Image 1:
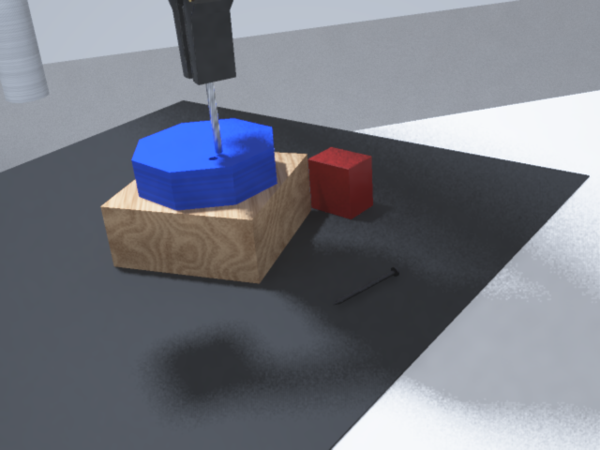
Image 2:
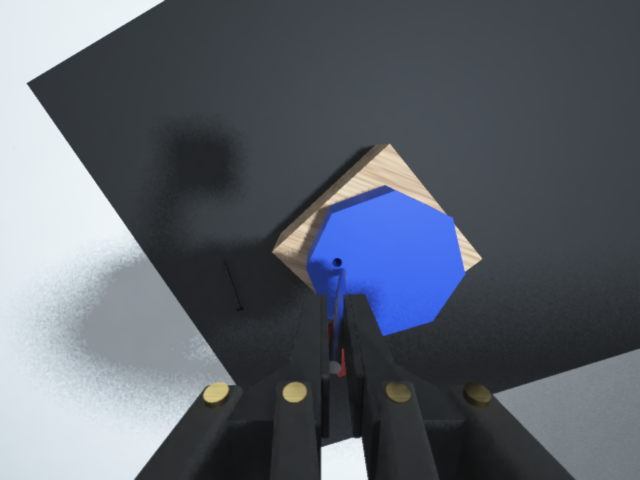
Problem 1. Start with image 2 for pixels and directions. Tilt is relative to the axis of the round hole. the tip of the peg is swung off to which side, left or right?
right
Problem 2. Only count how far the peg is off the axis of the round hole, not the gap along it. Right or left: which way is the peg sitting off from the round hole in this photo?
right
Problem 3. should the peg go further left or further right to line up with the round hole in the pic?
further left
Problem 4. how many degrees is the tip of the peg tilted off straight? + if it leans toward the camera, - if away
-4°
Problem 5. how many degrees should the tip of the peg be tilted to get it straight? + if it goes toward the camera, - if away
+4°
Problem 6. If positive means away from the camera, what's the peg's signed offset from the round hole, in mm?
+5 mm
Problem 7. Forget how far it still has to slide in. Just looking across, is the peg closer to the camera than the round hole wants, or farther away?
farther away
